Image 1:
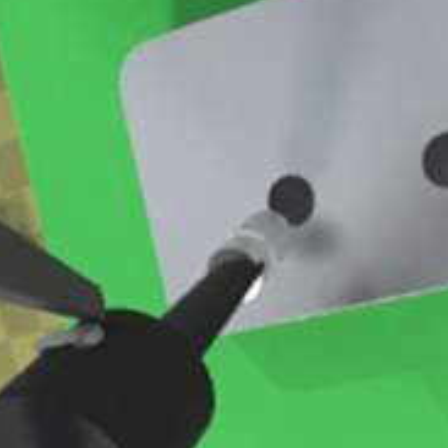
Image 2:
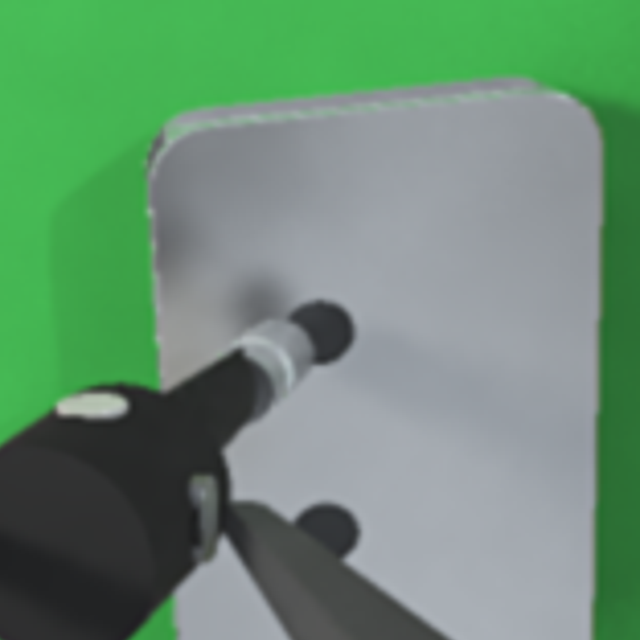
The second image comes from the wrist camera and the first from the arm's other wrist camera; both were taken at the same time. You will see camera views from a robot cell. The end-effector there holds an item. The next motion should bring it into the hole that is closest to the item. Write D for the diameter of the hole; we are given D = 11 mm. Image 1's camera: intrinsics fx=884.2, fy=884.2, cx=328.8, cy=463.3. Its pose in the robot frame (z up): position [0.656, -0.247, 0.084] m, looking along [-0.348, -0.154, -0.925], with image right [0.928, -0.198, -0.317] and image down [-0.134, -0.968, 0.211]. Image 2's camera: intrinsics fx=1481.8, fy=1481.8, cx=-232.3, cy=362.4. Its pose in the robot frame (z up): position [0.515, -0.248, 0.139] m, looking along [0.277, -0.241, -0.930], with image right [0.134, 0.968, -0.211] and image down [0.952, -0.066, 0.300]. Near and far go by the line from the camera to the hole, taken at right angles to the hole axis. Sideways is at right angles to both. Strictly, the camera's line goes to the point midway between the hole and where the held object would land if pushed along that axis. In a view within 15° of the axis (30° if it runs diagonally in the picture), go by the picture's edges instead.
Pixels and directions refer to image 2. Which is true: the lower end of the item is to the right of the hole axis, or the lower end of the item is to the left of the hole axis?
left

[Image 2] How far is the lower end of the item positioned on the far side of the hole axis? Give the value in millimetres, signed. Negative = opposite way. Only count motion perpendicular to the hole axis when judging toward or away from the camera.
-4

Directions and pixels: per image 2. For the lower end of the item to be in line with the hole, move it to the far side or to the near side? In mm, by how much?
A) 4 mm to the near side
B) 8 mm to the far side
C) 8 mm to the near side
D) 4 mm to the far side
D

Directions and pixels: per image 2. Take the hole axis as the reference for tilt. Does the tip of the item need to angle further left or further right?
Further left

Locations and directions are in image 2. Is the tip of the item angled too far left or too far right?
Too far right
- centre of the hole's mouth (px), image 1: [291, 200]
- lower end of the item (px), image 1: [269, 234]
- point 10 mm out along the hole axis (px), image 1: [274, 197]
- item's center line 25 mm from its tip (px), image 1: [226, 283]
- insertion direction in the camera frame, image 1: [0.32, -0.21, 0.92]
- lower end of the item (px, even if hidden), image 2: [279, 352]
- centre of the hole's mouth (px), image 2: [318, 333]
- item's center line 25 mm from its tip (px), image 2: [227, 397]
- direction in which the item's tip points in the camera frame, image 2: [0.56, -0.26, 0.79]
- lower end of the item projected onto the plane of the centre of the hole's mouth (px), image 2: [270, 328]
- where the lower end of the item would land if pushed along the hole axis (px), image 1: [292, 236]

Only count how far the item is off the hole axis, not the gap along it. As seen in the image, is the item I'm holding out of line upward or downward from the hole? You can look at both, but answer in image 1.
downward

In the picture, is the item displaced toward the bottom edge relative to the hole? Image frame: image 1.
Yes

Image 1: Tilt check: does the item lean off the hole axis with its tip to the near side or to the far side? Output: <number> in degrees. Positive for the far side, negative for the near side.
5

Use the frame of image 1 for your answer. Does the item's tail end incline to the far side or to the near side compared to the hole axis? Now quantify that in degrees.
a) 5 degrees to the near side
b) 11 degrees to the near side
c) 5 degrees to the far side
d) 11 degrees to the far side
a
